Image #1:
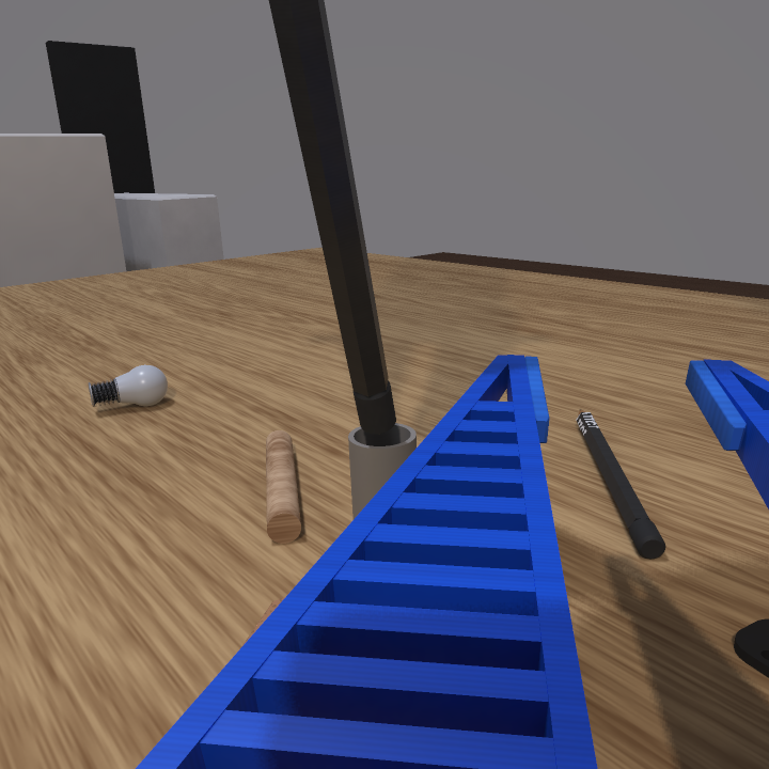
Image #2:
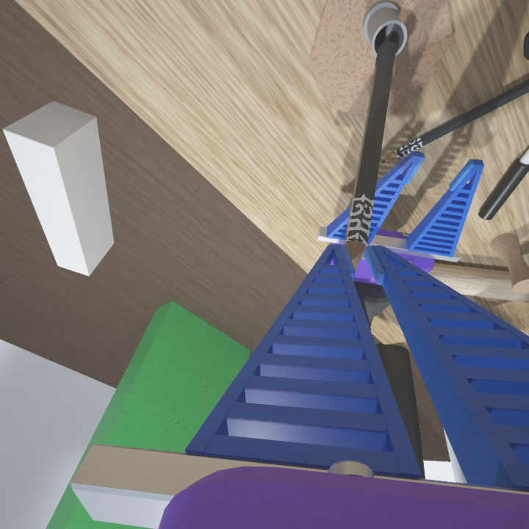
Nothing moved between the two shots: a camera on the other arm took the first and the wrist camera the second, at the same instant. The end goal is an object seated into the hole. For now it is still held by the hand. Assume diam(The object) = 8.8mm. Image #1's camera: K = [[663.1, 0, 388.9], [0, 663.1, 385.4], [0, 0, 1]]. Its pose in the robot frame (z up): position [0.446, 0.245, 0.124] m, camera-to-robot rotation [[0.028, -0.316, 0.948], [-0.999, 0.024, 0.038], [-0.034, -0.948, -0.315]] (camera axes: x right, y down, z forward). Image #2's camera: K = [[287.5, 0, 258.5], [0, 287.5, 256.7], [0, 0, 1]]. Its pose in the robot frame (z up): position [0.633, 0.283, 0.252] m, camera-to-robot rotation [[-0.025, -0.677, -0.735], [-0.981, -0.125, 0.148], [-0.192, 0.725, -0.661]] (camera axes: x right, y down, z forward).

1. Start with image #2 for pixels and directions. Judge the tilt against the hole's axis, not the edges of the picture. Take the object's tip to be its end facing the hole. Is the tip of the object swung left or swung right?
It's swung right.

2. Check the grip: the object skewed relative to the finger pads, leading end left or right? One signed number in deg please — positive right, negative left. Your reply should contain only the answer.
11

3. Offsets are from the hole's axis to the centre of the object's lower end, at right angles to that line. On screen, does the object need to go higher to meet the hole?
Yes

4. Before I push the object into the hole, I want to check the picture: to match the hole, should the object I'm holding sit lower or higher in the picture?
higher

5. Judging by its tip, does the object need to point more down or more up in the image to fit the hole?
down

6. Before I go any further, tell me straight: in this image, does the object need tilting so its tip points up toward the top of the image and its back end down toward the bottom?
No

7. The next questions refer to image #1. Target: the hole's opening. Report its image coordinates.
(382, 434)

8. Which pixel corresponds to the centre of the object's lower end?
(378, 424)

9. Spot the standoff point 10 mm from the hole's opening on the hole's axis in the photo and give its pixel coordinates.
(380, 396)

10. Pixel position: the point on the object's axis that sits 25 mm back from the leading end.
(362, 340)

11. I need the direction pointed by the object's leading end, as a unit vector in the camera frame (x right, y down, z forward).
[0.13, 0.77, 0.63]

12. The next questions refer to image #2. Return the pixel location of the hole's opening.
(388, 41)

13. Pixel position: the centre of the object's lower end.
(386, 49)

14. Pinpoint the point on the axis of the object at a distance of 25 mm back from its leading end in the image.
(381, 83)

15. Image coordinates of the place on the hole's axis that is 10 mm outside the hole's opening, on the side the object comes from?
(391, 45)

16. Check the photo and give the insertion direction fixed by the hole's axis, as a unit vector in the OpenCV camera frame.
[0.19, -0.73, 0.66]

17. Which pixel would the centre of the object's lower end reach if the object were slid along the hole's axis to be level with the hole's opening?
(386, 47)

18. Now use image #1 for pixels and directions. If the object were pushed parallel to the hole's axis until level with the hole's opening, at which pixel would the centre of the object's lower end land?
(379, 439)

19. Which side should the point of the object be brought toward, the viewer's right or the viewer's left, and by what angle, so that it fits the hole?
The viewer's left, 6°

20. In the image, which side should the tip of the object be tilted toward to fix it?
Left
